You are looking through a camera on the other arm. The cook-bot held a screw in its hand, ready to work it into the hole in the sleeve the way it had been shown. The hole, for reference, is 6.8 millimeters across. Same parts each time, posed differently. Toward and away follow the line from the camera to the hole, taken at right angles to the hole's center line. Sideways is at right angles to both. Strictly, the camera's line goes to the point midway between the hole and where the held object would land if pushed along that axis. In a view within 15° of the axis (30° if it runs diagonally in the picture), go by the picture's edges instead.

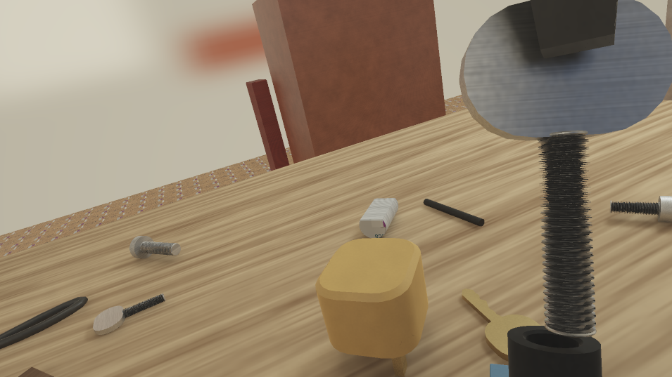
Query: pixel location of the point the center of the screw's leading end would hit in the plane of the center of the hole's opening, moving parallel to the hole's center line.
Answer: [570, 350]

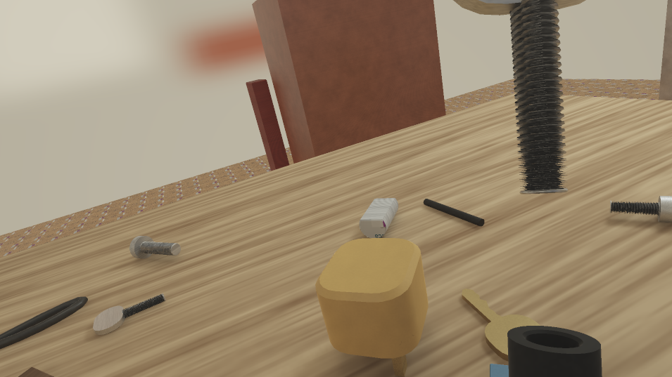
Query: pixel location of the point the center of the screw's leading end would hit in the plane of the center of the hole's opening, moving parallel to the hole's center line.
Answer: [549, 348]

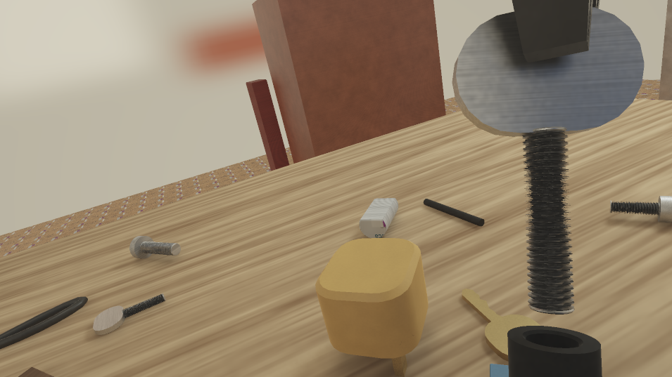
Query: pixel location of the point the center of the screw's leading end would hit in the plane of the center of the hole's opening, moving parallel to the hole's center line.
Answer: [551, 338]

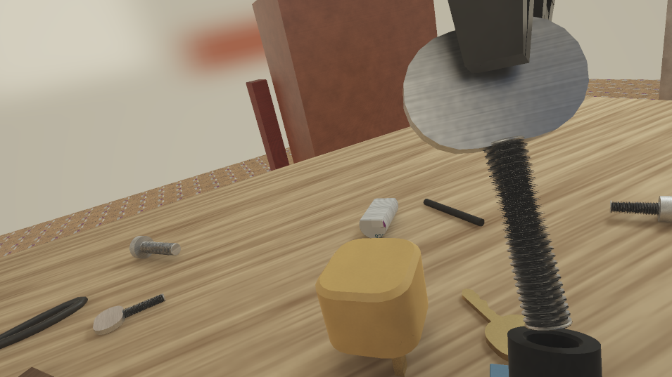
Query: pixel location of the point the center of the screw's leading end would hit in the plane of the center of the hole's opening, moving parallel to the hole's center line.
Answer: [549, 347]

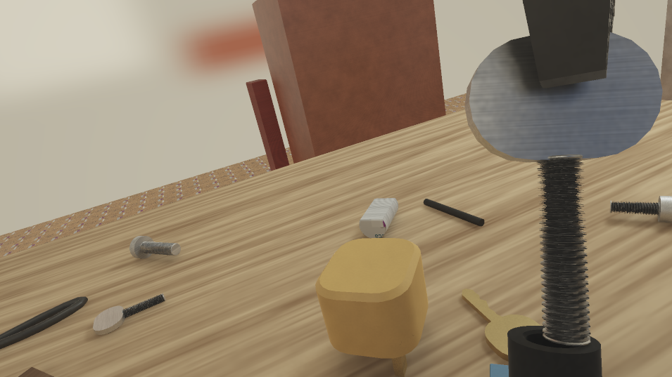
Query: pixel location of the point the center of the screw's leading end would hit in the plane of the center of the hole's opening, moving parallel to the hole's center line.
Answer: [566, 340]

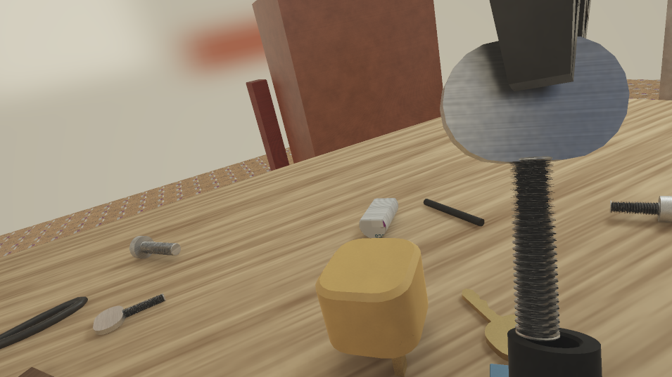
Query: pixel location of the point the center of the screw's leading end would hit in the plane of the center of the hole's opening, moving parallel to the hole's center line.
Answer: [537, 336]

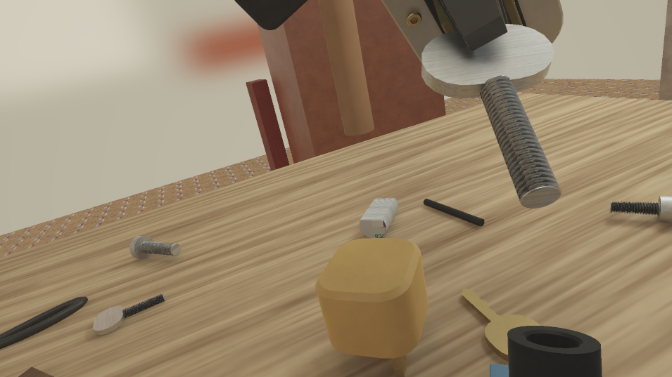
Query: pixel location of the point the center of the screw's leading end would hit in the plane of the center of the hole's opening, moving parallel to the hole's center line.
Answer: [545, 330]

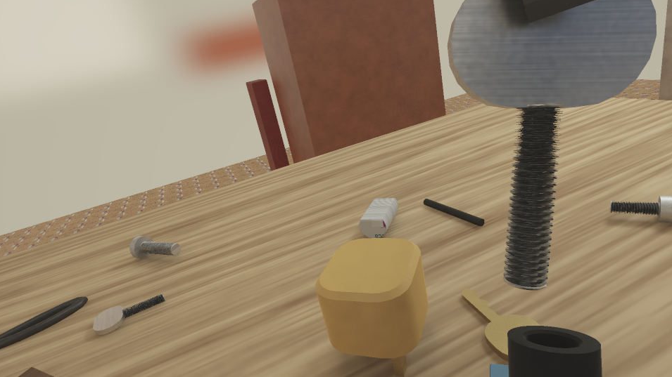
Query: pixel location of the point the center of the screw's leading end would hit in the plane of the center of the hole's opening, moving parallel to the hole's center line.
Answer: [526, 335]
